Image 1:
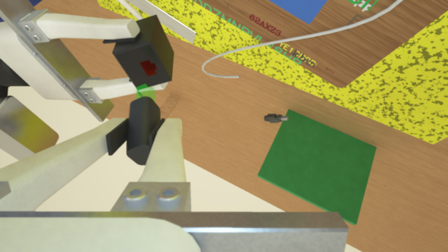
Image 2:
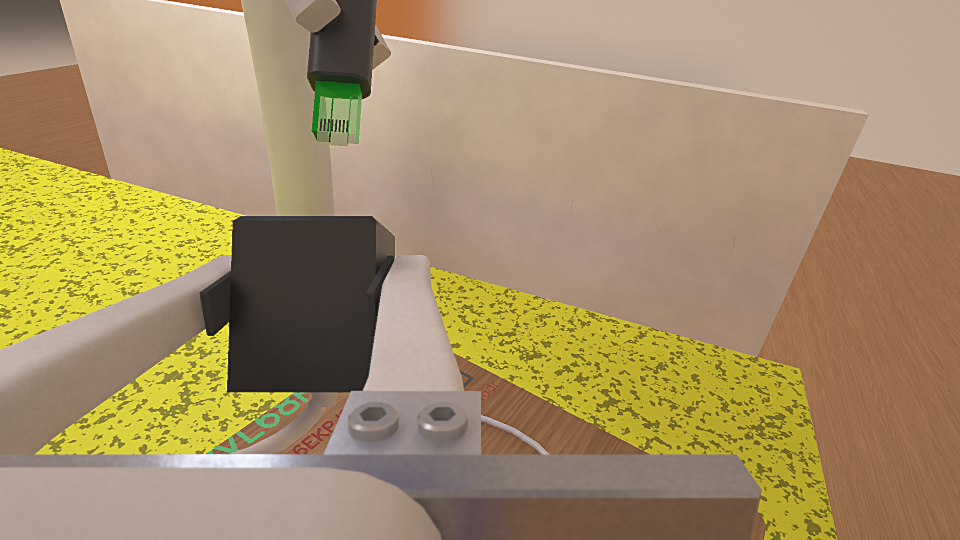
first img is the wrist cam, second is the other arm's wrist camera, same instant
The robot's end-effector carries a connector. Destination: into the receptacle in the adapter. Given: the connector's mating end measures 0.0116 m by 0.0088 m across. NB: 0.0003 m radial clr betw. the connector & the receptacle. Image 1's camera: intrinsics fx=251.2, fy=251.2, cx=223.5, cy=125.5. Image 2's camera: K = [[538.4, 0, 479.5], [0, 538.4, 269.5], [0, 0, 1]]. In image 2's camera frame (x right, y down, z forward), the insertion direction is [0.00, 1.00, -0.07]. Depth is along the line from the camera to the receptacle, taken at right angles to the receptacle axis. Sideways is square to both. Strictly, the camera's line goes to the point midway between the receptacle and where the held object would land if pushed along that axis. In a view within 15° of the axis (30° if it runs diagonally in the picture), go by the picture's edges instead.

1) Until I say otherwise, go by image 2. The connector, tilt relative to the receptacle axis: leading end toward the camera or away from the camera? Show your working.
Leading end at [335, 138]
30 mm back along its center line: [343, 38]
If it were straight, that would be at [337, 32]
The difference has a component of 4.2 px away from the camera
At about 1.74 px/mm, that's 4.2 / 1.74 = 2.4 mm
Its back end leans asin(2.4 / 30) = 5° that way, so its leading end points toward the camera
=> toward
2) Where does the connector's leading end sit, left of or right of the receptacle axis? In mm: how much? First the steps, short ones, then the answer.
Leading end at [335, 138], receptacle at [328, 226]
Gap along the axis ≈ 24.4 mm
Pushed straight in, it lands at [333, 226]
Its miss has a component of 5.7 px right
Scale that way ≈ 3.84 px/mm
Offset = 5.7 / 3.84 = 1.5 mm
=> right, 1.5 mm
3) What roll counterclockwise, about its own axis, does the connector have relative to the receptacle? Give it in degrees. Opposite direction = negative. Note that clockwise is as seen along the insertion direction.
+5
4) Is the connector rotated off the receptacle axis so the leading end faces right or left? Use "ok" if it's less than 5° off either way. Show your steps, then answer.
Leading end at [335, 138]
30 mm back along its center line: [343, 38]
If it were straight, that would be at [337, 32]
The difference has a component of 5.8 px right
At about 3.71 px/mm, that's 5.8 / 3.71 = 1.6 mm
Its back end leans asin(1.6 / 30) = 3° that way, so its leading end points left
=> ok
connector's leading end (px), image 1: [146, 91]
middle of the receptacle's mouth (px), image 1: [148, 68]
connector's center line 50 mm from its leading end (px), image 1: [144, 153]
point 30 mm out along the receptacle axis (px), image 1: [143, 95]
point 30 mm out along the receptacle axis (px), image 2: [330, 117]
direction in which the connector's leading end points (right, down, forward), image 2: [-0.03, 0.99, -0.16]
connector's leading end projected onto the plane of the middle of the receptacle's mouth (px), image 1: [150, 69]
